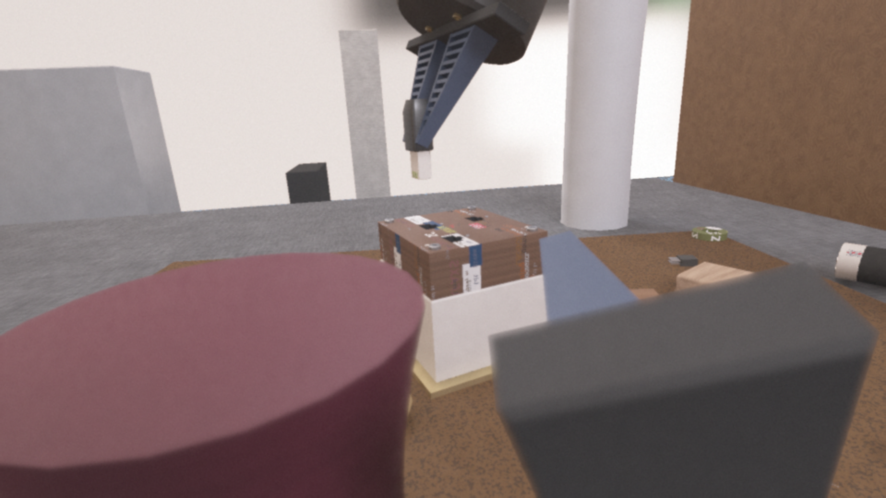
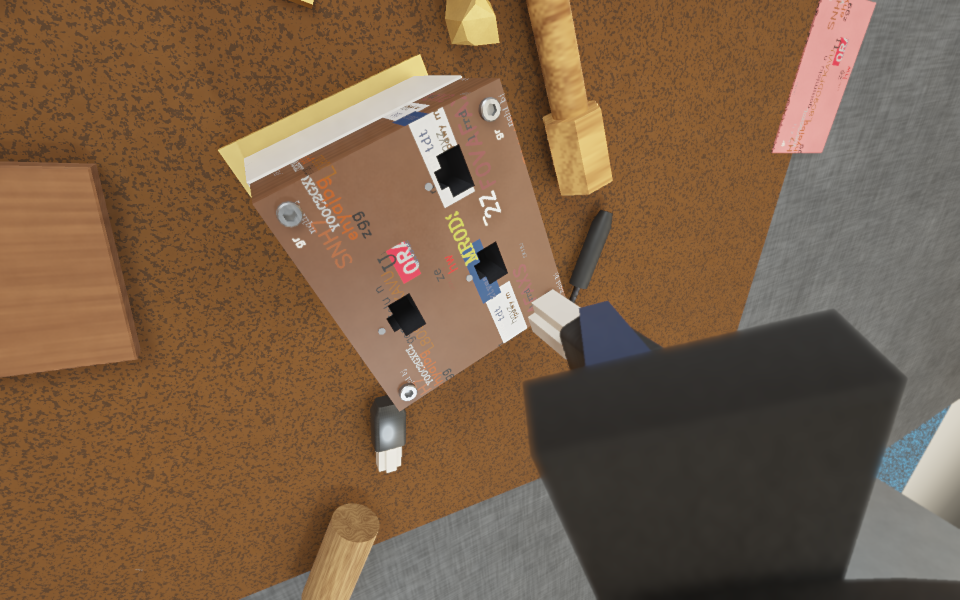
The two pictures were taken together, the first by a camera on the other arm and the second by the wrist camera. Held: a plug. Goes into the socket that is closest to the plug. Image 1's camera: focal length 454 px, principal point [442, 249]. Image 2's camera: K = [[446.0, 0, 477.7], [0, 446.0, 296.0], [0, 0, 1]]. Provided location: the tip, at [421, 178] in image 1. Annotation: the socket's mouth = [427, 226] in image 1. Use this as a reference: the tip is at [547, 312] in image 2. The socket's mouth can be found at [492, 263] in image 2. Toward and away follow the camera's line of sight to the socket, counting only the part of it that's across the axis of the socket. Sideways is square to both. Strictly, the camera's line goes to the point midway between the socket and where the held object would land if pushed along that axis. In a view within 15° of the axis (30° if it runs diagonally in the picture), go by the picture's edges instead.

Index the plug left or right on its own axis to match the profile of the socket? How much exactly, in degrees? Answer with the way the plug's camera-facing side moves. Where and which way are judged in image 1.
1 degree right

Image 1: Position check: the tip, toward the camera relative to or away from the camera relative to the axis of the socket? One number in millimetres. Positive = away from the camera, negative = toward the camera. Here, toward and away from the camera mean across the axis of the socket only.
5

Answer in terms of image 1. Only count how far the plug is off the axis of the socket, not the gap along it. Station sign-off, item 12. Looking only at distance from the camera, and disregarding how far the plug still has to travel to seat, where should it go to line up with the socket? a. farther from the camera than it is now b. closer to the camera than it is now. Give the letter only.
b

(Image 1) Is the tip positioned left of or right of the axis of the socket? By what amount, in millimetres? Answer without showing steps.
2 mm left

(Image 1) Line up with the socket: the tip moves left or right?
Right
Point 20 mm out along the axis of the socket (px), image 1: [425, 190]
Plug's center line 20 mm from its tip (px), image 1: [418, 140]
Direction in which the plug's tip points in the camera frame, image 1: [0.05, 0.95, 0.29]
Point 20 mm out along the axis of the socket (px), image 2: [528, 288]
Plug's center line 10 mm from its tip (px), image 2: [570, 330]
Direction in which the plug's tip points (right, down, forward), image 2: [-0.44, -0.40, 0.81]
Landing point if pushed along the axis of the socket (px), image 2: [498, 276]
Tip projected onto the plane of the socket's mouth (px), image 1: [424, 224]
